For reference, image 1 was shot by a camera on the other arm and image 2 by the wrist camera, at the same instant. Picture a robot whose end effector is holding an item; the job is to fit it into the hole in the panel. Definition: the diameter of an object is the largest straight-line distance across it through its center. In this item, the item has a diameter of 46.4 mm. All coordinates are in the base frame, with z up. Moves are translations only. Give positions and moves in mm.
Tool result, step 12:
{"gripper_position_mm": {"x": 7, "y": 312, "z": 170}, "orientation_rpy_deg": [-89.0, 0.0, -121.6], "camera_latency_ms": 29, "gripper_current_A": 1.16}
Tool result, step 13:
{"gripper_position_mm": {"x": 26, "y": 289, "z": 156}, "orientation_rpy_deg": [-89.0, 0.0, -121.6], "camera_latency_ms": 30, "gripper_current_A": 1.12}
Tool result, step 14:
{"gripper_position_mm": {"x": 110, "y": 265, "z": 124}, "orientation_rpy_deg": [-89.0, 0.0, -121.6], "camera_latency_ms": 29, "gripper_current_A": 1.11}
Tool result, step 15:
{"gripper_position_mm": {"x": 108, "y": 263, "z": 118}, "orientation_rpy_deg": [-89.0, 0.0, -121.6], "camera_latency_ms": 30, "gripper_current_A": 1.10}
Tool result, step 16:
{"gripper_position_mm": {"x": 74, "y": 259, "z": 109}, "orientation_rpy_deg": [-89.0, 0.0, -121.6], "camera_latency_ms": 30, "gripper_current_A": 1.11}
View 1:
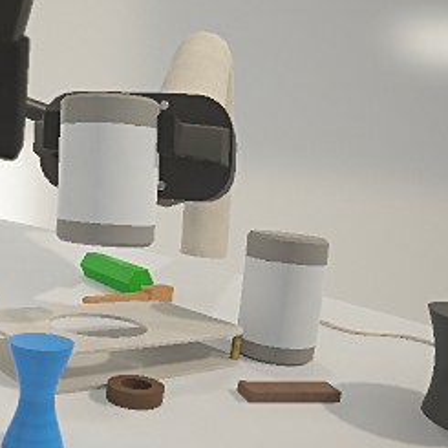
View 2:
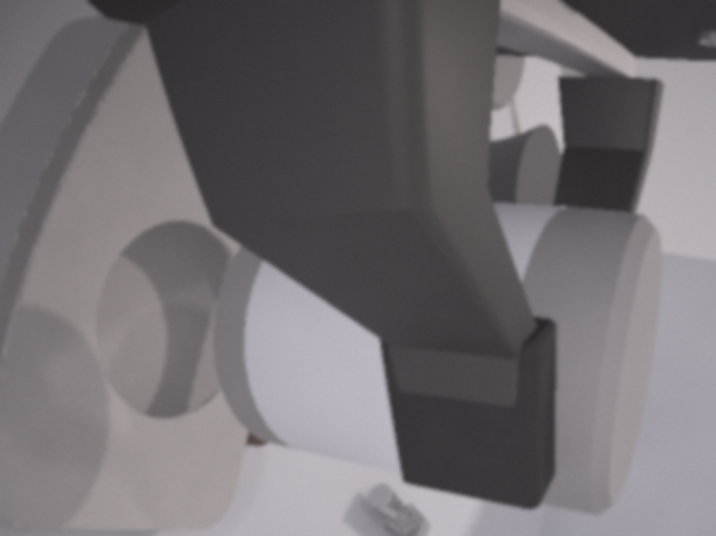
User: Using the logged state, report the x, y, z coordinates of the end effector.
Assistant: {"x": 74, "y": 259, "z": 109}
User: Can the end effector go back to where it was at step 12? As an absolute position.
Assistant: {"x": 7, "y": 312, "z": 170}
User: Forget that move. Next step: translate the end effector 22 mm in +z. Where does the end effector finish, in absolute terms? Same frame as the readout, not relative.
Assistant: {"x": 74, "y": 259, "z": 131}
